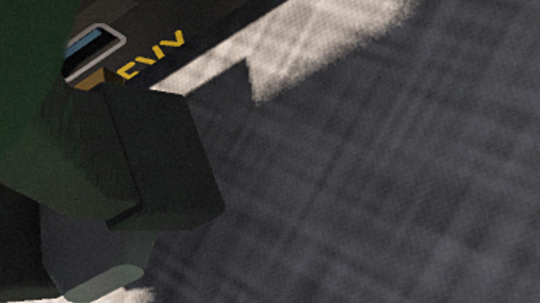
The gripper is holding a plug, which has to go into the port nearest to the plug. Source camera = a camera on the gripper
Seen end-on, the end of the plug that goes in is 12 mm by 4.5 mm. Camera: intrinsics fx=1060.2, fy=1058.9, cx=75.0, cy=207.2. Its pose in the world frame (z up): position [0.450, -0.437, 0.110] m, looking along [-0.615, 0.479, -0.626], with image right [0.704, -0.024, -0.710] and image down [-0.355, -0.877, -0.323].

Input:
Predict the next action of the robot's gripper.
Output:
It's lined up and straight, so push it straight in.
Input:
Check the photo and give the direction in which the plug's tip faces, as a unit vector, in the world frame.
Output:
[-0.07, 1.00, 0.00]
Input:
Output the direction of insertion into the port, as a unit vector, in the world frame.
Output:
[-0.06, 1.00, 0.00]
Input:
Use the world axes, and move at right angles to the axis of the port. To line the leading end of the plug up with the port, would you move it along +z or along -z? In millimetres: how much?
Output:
0.1 mm -z
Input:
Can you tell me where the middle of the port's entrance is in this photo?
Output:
(80,53)
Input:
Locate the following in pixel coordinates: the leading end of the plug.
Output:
(84,91)
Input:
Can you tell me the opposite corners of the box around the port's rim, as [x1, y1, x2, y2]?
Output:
[40, 25, 122, 80]
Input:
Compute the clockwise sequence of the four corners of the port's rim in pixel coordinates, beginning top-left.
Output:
(40,66), (98,25), (122,40), (64,80)
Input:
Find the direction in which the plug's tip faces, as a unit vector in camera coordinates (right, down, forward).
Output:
[-0.07, -0.85, 0.52]
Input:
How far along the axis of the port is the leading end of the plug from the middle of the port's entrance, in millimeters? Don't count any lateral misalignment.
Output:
7.4 mm
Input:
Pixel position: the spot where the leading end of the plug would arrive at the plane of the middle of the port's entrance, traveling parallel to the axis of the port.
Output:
(81,52)
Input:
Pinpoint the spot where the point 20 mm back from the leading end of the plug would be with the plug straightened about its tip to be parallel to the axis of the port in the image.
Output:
(95,205)
